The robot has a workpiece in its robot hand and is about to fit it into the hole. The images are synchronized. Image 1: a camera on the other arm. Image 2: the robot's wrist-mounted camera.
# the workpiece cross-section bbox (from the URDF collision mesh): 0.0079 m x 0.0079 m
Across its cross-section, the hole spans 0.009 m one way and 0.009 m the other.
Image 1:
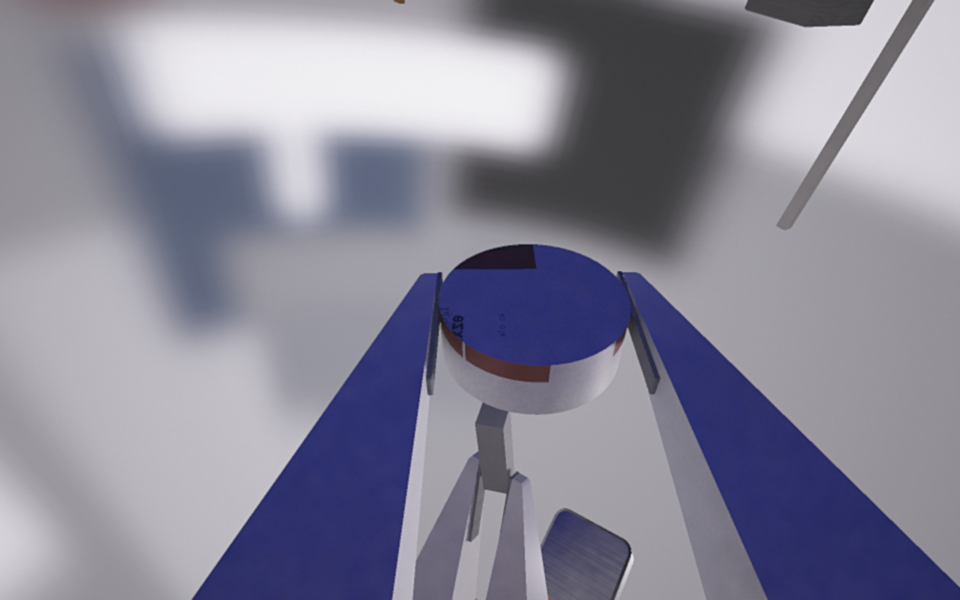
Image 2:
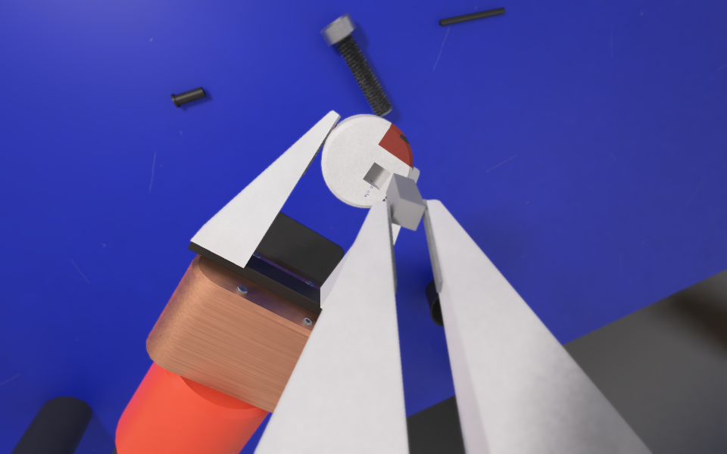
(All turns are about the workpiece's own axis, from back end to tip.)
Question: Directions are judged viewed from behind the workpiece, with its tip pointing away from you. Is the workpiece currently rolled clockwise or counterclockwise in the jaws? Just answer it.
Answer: Clockwise
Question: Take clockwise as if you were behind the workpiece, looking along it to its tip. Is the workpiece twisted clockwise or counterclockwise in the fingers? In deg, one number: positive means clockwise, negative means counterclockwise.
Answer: +20.8
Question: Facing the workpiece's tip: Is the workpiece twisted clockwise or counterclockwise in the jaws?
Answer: Counterclockwise
